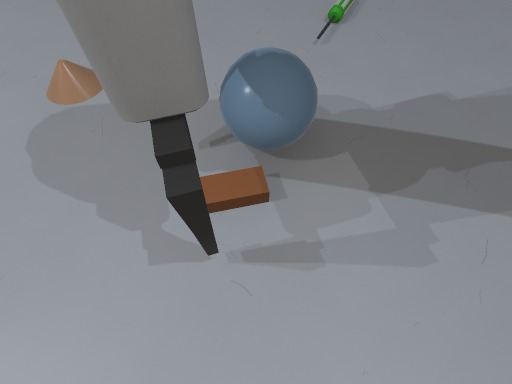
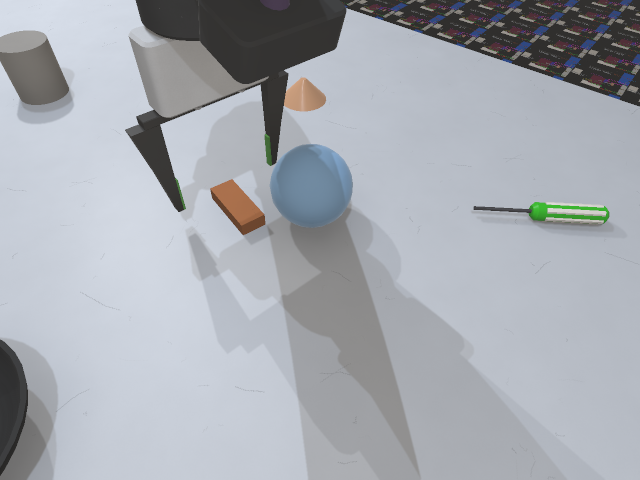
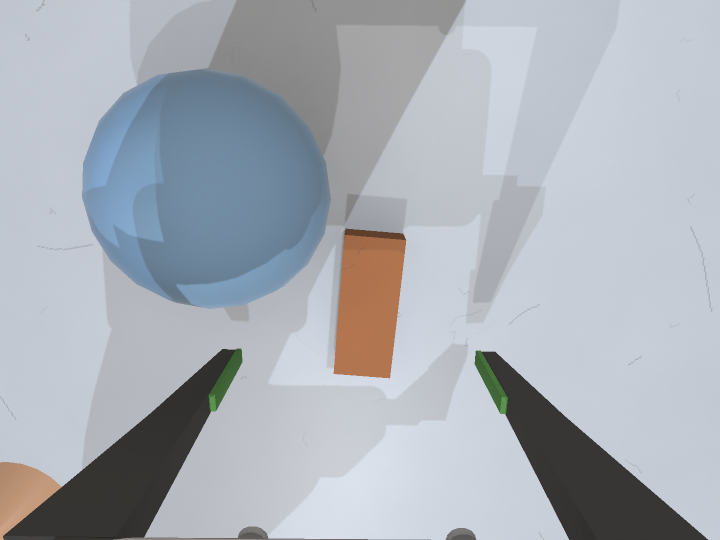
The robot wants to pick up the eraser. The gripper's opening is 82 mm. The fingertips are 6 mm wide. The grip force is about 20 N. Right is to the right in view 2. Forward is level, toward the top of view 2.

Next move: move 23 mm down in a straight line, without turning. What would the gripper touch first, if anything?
The table
